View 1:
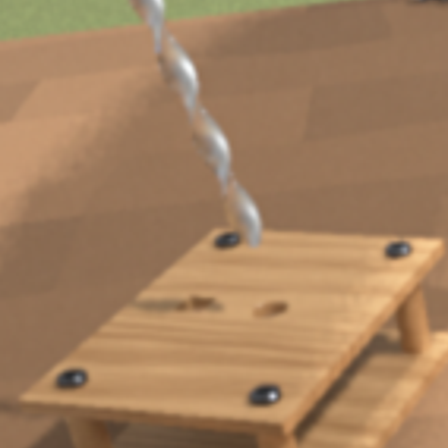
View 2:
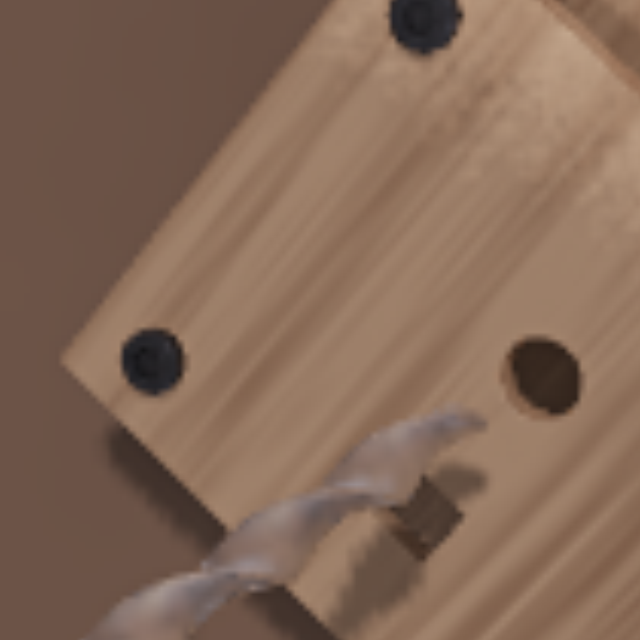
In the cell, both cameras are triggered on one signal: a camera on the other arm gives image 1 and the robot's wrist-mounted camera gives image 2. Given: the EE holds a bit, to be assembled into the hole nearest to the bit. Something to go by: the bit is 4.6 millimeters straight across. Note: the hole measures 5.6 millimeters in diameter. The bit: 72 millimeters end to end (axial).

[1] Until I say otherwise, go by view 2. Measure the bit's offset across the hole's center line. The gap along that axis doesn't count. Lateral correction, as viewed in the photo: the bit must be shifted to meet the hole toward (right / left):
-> Right
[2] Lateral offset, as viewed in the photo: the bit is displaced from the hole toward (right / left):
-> Left
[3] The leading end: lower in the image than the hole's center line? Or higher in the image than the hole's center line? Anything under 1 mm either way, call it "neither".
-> neither
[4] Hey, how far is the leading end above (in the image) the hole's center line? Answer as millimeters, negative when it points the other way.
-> 0
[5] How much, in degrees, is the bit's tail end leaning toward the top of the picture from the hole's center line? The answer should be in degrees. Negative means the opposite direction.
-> -9.8
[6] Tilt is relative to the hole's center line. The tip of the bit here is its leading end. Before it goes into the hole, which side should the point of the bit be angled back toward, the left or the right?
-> It should be angled back toward the left.
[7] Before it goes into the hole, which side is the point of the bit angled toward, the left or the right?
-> It's angled toward the right.
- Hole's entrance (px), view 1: (269, 309)
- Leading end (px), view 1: (254, 243)
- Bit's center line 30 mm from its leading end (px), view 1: (171, 57)
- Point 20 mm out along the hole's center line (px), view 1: (241, 191)
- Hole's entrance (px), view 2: (540, 380)
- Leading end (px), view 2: (457, 420)
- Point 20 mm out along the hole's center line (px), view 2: (408, 464)
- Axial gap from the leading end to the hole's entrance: 11 mm
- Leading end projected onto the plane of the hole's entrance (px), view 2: (527, 376)
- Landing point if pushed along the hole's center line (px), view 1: (269, 306)
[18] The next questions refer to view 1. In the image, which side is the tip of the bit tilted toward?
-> Right
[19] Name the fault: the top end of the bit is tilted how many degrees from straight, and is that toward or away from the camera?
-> 9.4 degrees away from the camera
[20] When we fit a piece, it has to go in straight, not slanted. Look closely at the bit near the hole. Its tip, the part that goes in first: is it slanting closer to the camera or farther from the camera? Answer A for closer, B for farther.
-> A
